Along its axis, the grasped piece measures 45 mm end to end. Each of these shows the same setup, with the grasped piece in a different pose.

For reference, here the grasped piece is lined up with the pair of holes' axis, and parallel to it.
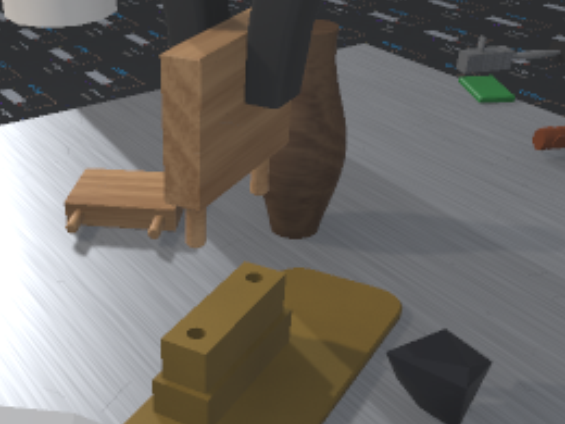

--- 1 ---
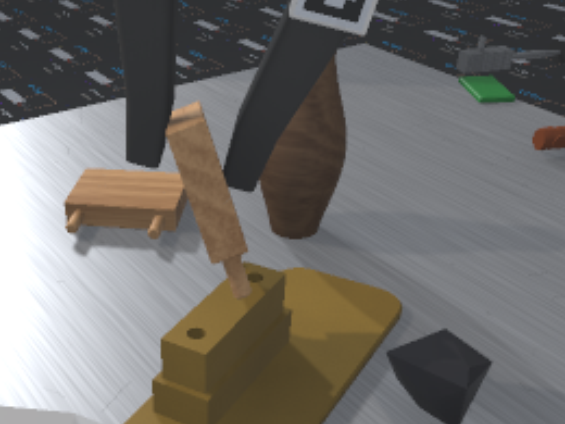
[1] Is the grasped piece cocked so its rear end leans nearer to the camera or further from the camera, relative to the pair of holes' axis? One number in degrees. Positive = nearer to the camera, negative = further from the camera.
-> -13
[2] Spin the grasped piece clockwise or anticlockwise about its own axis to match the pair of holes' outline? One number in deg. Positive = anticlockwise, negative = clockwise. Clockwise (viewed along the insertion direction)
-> -35
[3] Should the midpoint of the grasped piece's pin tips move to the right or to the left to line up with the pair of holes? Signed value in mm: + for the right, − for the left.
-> -3.2
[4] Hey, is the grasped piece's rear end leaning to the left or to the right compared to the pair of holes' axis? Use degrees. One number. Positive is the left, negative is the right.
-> 20
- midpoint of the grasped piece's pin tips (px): x=239, y=277
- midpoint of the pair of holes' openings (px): x=226, y=304
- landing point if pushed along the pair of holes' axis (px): x=238, y=292

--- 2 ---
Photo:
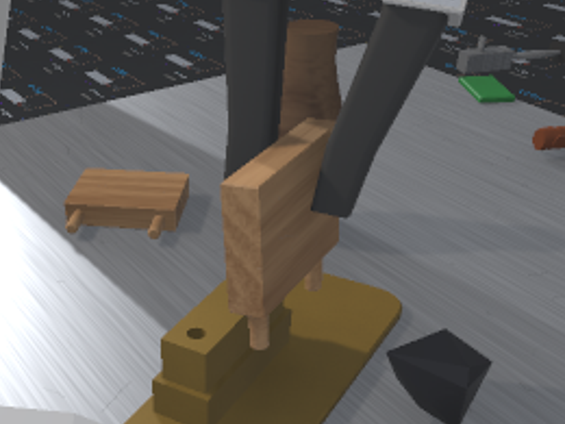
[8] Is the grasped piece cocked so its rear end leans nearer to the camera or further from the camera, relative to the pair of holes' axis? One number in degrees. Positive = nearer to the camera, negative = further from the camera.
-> -3
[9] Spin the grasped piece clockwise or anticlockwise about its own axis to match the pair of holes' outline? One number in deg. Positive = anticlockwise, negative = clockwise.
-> 0
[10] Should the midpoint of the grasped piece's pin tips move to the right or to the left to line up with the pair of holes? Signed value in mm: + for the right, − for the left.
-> -16.8
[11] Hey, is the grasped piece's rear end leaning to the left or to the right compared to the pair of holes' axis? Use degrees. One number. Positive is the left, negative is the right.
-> 5
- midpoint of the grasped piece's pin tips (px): x=287, y=316
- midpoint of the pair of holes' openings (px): x=226, y=304
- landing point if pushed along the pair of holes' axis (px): x=287, y=317

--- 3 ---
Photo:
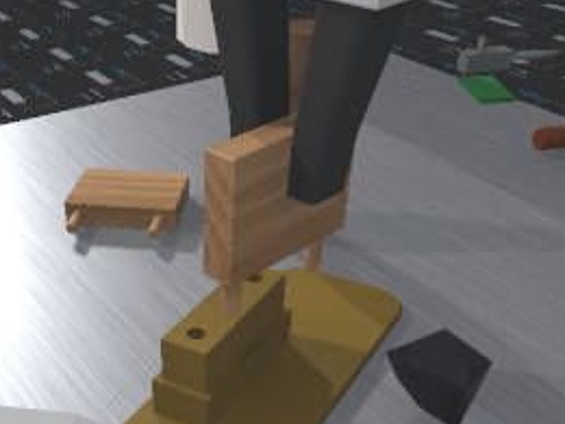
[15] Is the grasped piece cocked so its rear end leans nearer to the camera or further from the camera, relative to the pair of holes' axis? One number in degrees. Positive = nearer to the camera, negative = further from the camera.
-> 0
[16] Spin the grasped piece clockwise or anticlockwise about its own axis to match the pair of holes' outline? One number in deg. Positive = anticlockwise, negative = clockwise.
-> 15
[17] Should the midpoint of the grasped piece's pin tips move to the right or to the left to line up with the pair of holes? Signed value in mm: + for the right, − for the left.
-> -12.5
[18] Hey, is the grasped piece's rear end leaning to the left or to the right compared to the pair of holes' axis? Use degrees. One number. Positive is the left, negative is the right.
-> 0
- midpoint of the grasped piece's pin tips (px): x=272, y=289
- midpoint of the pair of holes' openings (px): x=226, y=304
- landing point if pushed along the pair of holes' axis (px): x=272, y=300

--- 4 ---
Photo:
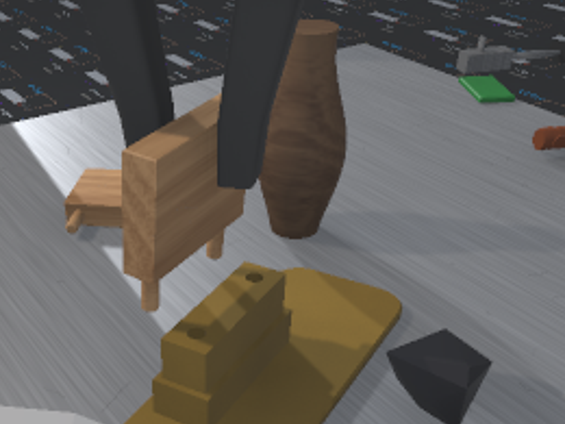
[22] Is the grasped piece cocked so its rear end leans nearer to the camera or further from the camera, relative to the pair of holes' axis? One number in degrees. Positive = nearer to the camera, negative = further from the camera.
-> 2
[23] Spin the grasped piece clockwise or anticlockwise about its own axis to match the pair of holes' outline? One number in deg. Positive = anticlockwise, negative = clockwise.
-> 1
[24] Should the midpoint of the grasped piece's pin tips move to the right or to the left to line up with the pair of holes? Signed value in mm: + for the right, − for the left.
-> 12.1
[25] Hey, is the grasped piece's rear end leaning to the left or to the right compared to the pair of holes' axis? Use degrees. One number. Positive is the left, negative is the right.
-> -4
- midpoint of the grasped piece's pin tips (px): x=183, y=281
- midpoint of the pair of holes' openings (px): x=226, y=304
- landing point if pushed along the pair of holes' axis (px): x=183, y=293

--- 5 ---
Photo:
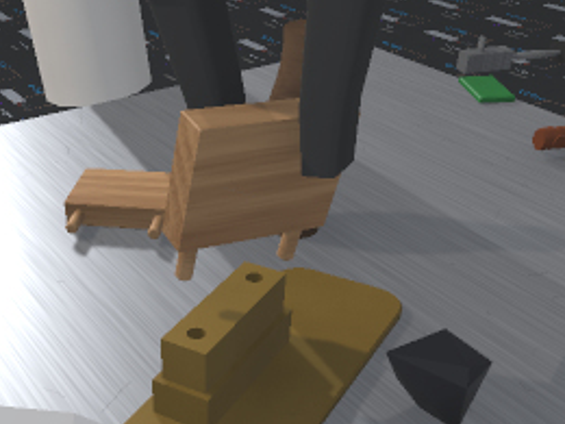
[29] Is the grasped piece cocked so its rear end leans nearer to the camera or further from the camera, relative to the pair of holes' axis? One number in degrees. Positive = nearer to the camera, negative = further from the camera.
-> 6
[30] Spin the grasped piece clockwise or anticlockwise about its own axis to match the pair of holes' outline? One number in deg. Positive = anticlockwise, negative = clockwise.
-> 31
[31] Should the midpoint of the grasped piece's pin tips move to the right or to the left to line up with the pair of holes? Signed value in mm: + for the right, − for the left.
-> -2.1
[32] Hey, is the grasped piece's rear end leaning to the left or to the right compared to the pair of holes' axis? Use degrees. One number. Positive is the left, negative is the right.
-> -10
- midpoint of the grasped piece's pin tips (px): x=235, y=266
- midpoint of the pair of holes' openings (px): x=226, y=304
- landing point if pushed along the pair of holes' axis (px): x=234, y=292
